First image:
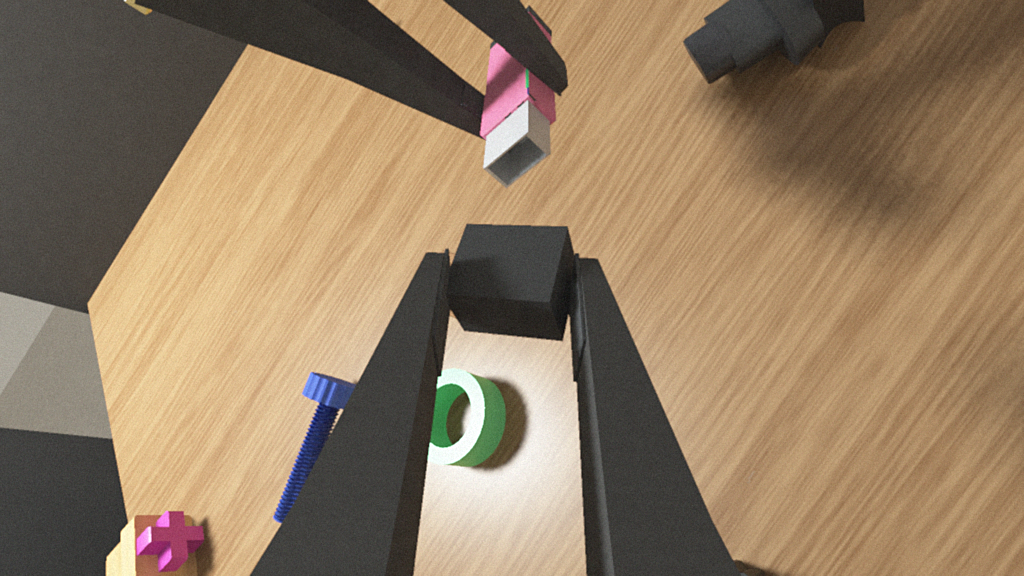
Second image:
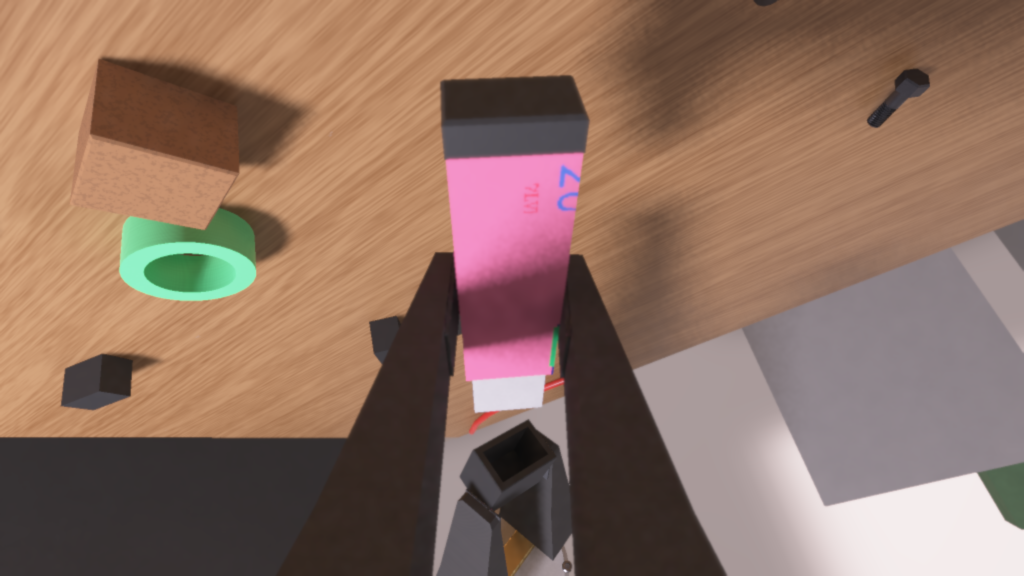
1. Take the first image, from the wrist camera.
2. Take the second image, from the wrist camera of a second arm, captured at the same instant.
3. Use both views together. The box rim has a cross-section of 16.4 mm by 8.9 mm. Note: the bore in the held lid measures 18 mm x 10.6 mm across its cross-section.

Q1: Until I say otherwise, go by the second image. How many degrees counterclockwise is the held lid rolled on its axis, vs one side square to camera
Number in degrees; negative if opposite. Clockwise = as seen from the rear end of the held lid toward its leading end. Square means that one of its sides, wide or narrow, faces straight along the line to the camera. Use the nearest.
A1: 23
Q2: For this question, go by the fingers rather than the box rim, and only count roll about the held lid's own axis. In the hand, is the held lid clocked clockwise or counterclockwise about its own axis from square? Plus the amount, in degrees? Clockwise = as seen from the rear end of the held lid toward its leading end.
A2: Counterclockwise, 16 deg
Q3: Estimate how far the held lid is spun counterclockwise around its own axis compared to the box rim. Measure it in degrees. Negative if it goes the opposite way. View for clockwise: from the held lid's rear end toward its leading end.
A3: -31
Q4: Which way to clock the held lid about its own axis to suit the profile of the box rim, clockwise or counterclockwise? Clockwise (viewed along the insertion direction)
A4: Counterclockwise
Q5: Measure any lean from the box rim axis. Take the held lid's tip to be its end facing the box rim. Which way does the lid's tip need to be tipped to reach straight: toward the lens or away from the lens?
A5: Toward the lens, by 4°.
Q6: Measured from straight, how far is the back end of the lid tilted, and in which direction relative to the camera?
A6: 4°, toward the camera
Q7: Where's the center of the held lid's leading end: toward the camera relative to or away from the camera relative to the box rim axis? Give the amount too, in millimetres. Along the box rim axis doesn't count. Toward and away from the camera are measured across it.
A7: Away, 0.4 mm
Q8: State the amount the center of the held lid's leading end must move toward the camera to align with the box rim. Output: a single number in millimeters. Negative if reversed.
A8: 0.4
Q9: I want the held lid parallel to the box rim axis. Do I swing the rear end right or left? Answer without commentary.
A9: Right
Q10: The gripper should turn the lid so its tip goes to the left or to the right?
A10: So the tip goes to the left.
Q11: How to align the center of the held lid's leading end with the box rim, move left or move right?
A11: Left
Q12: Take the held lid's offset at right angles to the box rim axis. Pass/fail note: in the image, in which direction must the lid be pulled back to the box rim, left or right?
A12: Left
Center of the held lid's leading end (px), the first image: [523, 246]
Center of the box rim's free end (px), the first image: [516, 161]
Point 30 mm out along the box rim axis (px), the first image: [514, 237]
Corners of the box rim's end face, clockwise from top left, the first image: [483, 168], [527, 131], [550, 153], [506, 188]
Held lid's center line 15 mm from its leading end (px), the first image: [506, 304]
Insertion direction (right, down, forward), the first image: [0.03, -0.74, 0.67]
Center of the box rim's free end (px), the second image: [506, 393]
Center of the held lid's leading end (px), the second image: [516, 453]
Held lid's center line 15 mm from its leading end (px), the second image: [502, 474]
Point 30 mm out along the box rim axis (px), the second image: [505, 446]
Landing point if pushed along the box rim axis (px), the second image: [519, 392]
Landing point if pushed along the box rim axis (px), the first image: [525, 154]
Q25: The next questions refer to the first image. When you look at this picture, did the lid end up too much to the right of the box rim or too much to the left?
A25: right
